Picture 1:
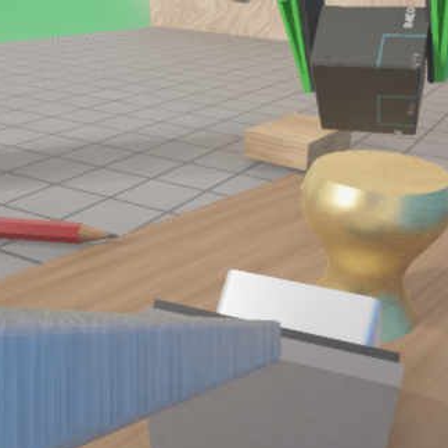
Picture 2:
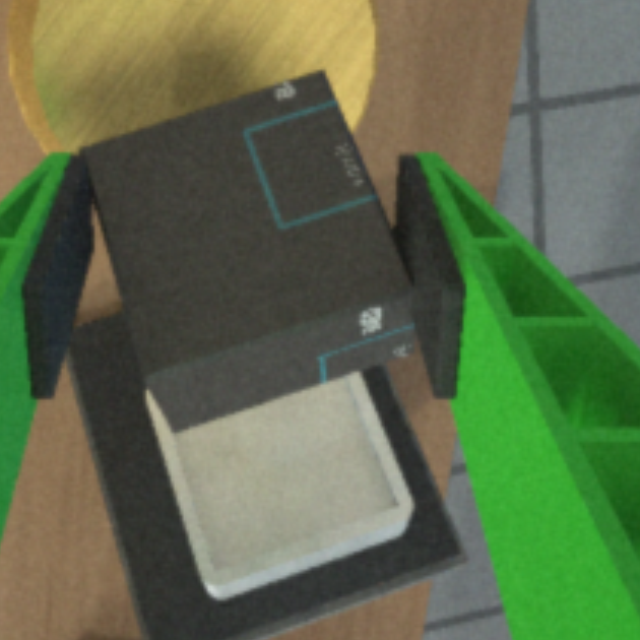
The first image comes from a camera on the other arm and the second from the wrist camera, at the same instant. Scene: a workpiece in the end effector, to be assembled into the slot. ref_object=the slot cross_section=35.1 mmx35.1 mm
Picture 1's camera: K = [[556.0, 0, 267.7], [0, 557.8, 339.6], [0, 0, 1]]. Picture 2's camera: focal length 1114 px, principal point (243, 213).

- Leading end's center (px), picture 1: (365, 102)
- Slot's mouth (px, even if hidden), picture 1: (310, 308)
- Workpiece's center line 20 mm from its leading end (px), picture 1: (376, 48)
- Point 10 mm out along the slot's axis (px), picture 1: (318, 275)
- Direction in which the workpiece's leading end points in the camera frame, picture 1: [-0.21, 0.95, -0.21]
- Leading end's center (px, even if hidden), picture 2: (256, 285)
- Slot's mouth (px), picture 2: (275, 448)
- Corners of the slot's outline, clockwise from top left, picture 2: (159, 393), (330, 335), (398, 506), (215, 571)
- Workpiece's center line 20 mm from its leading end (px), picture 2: (240, 217)
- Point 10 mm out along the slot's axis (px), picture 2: (274, 432)
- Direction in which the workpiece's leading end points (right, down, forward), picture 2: [0.10, 0.45, 0.89]
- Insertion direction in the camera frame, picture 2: [0.05, 0.47, 0.88]
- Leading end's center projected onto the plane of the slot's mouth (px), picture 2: (270, 437)
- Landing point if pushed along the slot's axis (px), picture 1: (310, 310)

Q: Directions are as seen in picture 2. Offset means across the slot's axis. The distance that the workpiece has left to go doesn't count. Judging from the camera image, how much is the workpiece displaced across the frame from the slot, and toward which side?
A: 0.7 mm toward the left

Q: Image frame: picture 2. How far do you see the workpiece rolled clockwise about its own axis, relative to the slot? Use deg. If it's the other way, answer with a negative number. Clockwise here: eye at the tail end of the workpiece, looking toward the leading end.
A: 1.1

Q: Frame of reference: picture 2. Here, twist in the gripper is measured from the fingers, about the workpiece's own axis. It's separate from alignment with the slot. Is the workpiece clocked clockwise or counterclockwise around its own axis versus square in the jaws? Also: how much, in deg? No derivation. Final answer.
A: Counterclockwise, 17.5°

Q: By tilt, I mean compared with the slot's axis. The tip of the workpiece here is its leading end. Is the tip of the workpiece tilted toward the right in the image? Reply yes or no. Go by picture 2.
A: yes

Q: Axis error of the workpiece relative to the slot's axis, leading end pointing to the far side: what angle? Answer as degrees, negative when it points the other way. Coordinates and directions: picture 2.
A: 0.7
